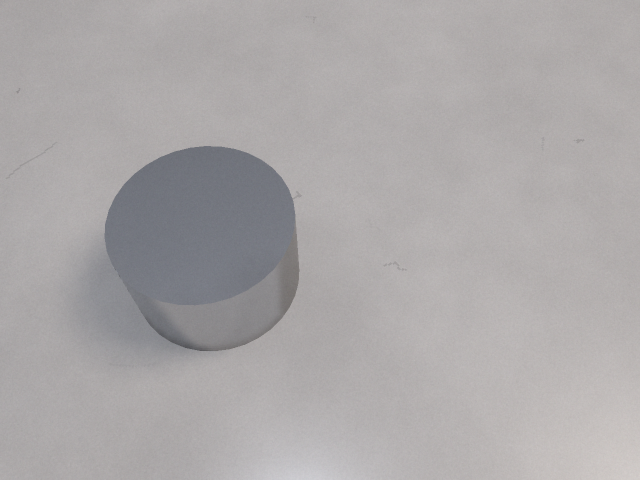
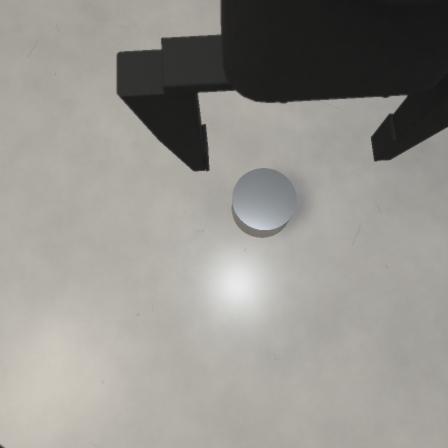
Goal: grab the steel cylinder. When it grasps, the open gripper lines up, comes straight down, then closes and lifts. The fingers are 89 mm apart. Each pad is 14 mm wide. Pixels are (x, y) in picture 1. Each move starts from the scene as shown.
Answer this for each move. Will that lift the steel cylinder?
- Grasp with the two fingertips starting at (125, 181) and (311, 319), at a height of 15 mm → Yes.
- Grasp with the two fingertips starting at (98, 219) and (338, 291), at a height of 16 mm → Yes.
